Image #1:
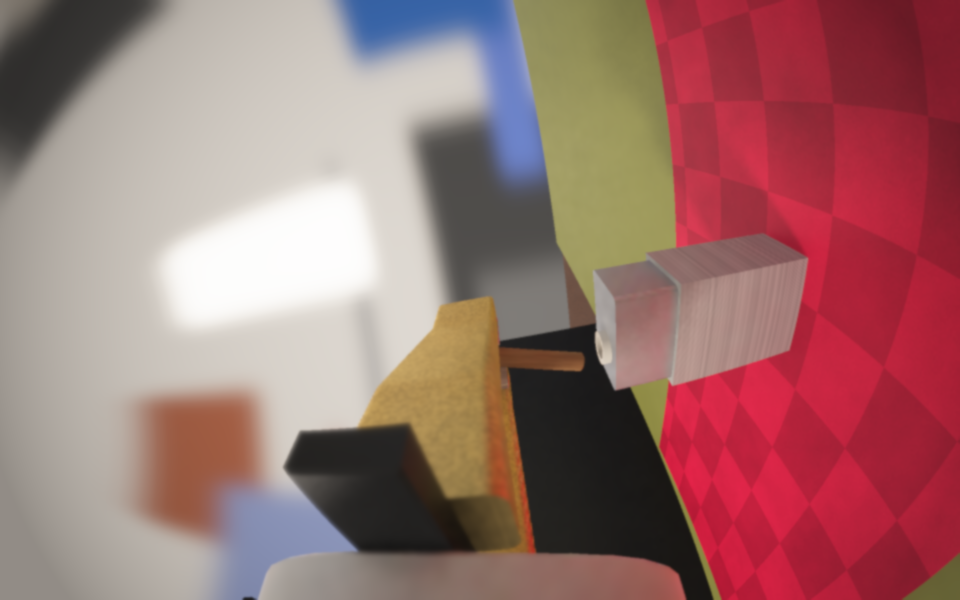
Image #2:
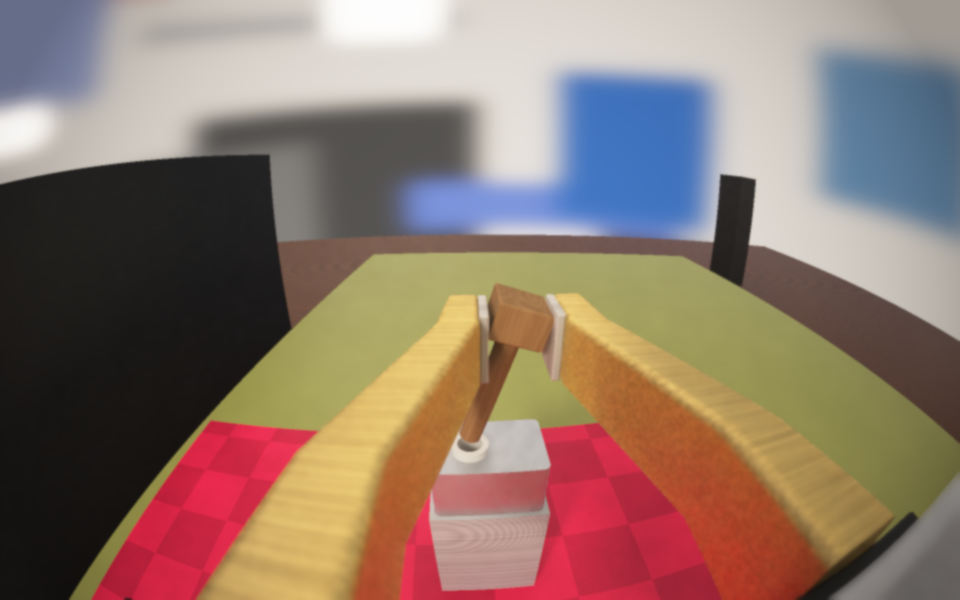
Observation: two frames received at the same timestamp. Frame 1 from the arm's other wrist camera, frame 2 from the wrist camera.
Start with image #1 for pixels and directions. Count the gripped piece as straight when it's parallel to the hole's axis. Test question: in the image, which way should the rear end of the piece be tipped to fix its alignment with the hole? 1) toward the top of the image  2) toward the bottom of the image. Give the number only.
2

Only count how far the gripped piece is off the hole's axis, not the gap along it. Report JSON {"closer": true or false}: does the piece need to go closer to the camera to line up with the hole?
{"closer": false}

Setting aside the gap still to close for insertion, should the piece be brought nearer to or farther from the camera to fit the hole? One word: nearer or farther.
farther

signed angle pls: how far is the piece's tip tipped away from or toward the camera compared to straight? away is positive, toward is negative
+12°

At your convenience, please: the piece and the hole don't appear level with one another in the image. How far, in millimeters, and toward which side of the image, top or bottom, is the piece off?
Toward the bottom, 4.0 mm

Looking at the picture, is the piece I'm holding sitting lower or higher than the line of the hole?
lower
